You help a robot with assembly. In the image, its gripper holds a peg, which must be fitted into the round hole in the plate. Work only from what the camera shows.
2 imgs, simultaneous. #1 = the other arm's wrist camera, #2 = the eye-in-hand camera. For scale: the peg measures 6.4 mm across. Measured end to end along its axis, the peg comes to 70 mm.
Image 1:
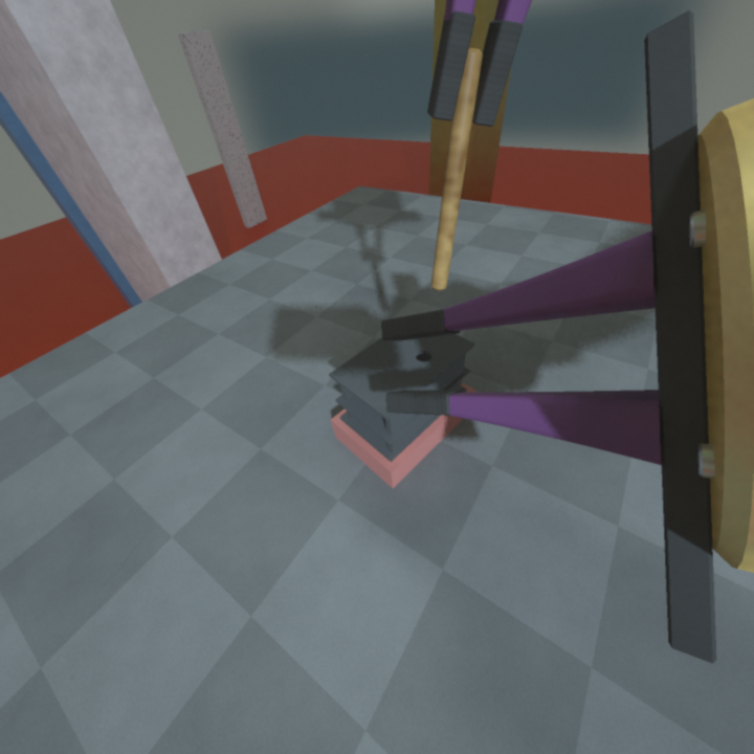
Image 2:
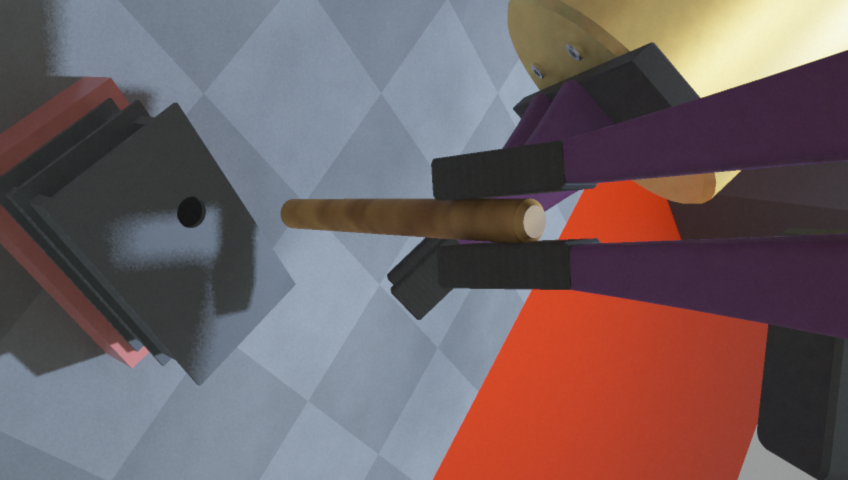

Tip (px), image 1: (438, 288)
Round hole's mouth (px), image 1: (423, 356)
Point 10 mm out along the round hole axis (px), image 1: (424, 340)
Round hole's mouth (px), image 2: (191, 212)
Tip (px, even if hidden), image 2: (291, 213)
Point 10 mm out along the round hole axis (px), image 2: (214, 218)
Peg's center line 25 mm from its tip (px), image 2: (355, 215)
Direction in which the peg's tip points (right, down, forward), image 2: [-0.62, -0.05, 0.78]
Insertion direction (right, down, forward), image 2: [-0.75, -0.17, 0.64]
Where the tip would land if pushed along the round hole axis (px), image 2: (197, 192)
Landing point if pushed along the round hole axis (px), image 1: (434, 356)
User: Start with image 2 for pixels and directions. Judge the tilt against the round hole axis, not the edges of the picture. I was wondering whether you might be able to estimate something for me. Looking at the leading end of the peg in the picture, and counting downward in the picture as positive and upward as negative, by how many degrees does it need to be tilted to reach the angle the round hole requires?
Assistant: -5°
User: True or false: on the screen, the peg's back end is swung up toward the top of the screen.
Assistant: True
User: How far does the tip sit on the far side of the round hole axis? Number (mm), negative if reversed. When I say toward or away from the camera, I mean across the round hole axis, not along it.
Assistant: 0.3
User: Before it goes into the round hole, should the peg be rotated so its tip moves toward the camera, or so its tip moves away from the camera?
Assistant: It should be rotated so its tip moves toward the camera.
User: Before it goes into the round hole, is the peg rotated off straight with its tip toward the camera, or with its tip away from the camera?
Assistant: It's rotated with its tip away from the camera.
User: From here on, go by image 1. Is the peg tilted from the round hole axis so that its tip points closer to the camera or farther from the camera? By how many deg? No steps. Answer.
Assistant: 12 deg closer
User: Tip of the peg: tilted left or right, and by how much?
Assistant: Left by 5°
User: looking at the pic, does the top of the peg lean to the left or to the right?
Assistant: right
